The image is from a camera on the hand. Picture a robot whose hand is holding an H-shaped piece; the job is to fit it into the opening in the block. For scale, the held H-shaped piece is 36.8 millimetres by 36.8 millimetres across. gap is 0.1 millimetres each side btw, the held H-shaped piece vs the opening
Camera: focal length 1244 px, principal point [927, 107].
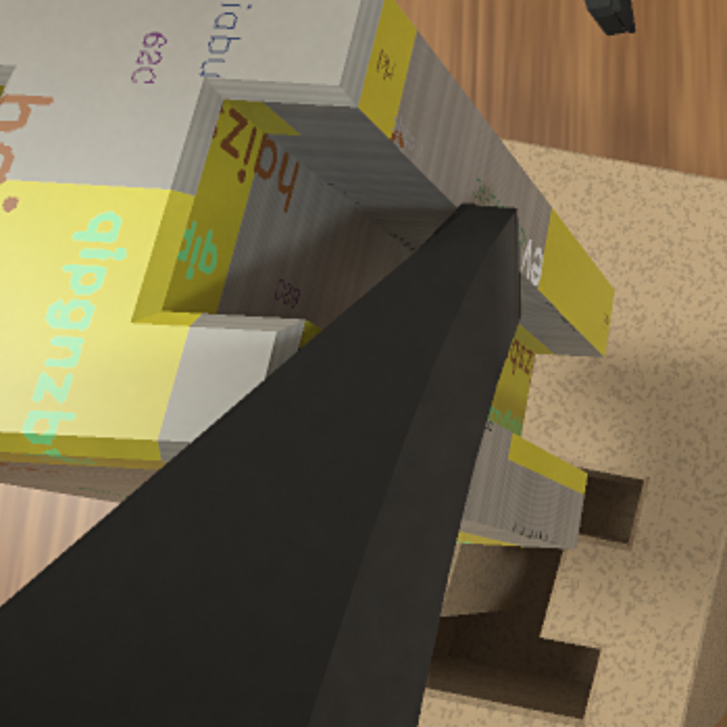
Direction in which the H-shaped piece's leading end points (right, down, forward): [-0.04, 0.39, 0.92]
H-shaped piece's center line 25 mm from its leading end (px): [412, 376]
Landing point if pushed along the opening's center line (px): [529, 431]

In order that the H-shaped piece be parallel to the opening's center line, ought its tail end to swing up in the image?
No

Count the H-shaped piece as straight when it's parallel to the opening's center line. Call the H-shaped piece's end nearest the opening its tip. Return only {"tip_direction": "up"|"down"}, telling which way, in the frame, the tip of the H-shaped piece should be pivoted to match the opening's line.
{"tip_direction": "up"}
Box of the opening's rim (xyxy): [362, 439, 637, 718]

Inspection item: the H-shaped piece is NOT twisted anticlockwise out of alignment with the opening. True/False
False
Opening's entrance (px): [502, 574]

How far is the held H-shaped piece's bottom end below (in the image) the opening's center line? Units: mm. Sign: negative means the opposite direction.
-22.6

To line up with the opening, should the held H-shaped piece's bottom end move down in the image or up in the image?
Down
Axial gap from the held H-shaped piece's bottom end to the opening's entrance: 32.2 mm
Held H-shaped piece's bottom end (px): [470, 408]
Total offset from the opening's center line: 22.7 mm
